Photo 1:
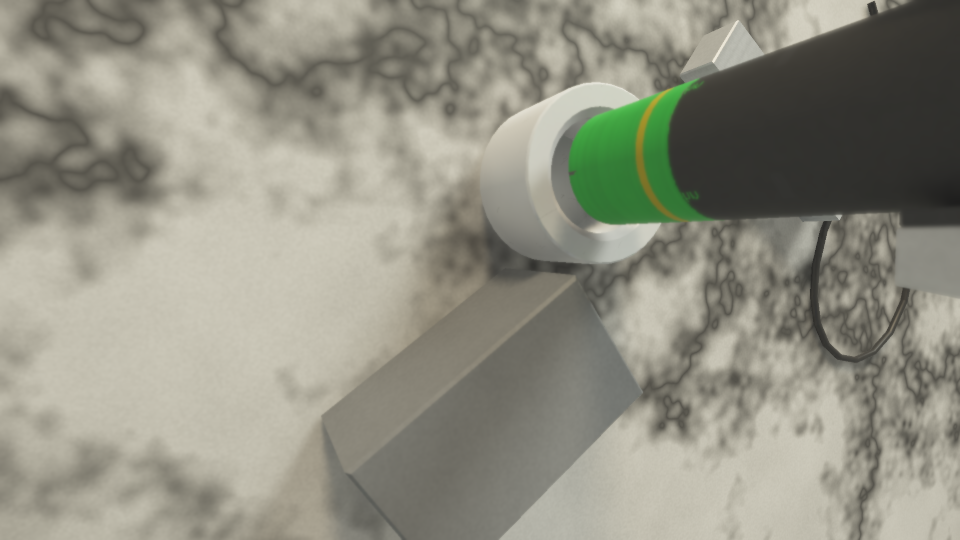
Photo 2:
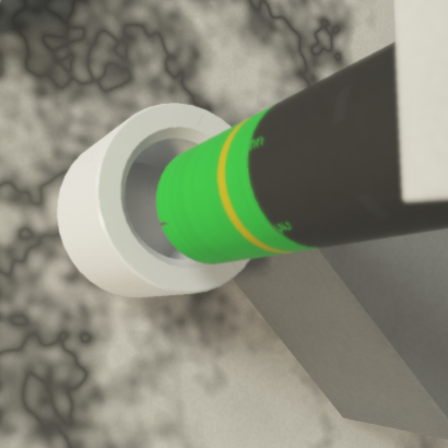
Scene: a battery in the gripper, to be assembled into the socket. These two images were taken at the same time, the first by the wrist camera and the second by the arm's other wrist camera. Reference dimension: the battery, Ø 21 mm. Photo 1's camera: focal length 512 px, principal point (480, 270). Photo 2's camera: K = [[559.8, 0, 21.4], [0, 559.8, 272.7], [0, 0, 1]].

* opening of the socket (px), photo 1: (605, 174)
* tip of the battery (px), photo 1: (613, 169)
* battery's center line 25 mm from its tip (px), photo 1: (726, 147)
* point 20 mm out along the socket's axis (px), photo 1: (681, 159)
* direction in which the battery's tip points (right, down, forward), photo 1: [-0.41, -0.05, 0.91]
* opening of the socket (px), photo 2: (185, 196)
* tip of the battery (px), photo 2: (208, 205)
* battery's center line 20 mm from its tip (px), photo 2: (290, 178)
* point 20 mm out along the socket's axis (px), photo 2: (257, 169)
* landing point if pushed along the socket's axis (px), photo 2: (188, 212)
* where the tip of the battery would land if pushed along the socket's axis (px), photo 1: (592, 173)

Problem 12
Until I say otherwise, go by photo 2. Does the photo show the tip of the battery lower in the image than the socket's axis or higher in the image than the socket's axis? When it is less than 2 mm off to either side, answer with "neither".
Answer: lower

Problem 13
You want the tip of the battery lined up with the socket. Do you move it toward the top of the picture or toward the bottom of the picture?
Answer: up

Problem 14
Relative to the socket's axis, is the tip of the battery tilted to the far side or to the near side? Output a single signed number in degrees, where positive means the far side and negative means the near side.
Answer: 0
